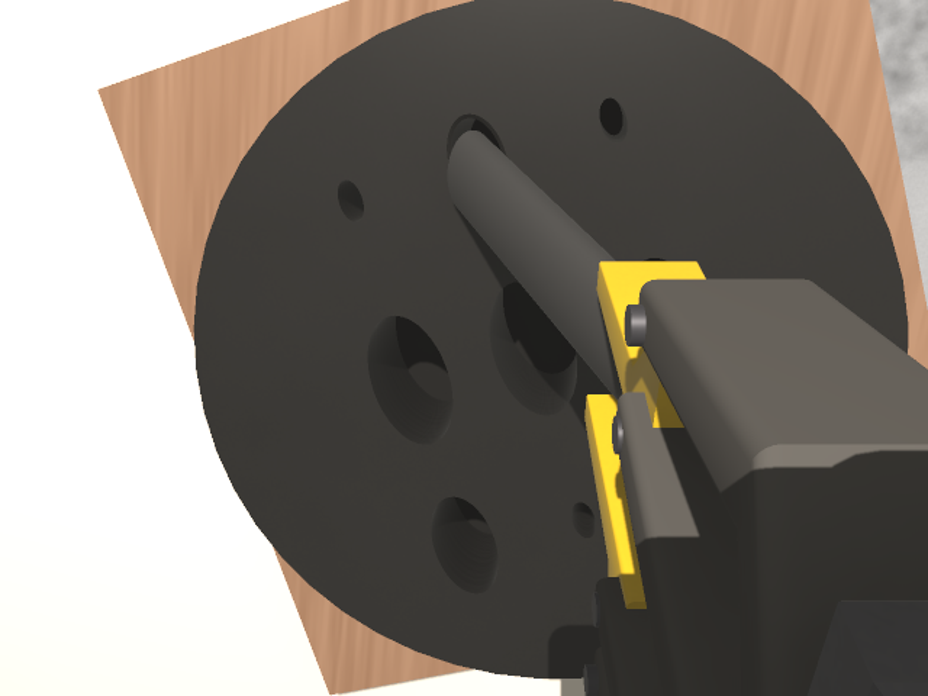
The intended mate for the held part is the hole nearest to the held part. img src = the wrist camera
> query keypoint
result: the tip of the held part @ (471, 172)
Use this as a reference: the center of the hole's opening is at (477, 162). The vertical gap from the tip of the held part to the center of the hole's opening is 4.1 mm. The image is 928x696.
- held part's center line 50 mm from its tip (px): (563, 271)
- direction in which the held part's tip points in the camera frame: [-0.33, -0.52, 0.79]
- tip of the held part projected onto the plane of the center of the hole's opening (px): (473, 171)
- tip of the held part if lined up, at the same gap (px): (475, 163)
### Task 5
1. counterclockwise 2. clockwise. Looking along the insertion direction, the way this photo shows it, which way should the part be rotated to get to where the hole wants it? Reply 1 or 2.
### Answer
1
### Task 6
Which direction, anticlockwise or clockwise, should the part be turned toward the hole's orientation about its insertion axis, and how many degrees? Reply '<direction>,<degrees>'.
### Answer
anticlockwise,15
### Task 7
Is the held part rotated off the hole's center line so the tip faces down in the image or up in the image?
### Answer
up
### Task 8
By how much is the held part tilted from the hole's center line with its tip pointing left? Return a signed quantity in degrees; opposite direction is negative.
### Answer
27
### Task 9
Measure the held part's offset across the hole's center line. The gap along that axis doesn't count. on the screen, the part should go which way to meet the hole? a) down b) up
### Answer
b
